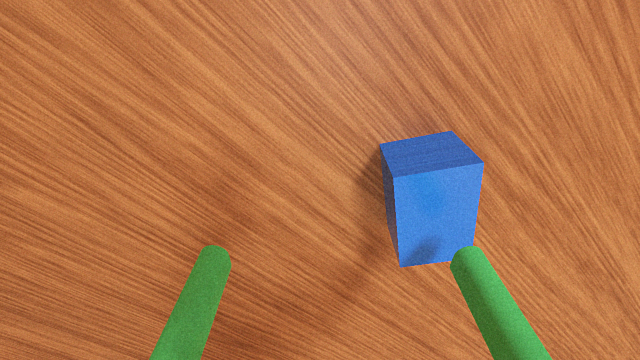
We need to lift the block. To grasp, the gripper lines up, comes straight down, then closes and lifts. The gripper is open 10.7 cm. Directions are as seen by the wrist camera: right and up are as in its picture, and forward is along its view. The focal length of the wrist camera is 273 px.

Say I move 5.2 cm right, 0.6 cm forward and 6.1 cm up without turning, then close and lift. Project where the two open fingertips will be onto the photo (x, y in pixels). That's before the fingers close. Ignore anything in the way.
(337, 135) and (549, 135)

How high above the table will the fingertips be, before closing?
2.0 cm

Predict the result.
A finger catches its edge, and pushes it aside.
